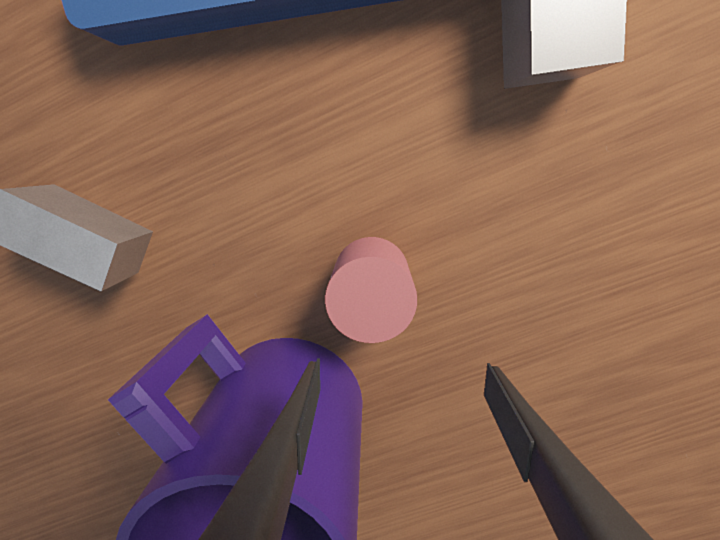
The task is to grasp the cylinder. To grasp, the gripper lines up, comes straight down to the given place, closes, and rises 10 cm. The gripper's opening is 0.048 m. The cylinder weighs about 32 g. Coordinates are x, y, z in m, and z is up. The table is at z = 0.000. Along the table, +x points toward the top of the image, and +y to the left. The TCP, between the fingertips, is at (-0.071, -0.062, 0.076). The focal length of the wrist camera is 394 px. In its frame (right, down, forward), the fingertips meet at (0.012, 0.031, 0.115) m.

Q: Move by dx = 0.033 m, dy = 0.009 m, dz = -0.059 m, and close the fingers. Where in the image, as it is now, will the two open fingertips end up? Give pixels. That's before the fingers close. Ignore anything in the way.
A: (314, 227) and (430, 229)

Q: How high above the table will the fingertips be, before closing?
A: 0.017 m

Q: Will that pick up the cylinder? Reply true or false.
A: false

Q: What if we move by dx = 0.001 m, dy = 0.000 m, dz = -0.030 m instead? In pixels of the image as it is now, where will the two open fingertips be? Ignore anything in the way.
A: (330, 329) and (462, 332)

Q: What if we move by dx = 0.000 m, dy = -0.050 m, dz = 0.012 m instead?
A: (507, 403) and (695, 408)

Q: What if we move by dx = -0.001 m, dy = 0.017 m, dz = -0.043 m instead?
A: (292, 317) and (412, 320)

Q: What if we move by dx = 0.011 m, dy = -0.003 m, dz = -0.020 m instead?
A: (334, 314) and (479, 317)

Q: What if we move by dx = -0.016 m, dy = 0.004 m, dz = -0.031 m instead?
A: (320, 369) and (447, 372)

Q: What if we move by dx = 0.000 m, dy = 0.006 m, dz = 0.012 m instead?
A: (291, 398) and (474, 403)

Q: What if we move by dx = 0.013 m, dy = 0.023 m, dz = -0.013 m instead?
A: (252, 313) and (404, 317)

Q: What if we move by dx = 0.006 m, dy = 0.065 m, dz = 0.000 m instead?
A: (100, 354) and (262, 358)
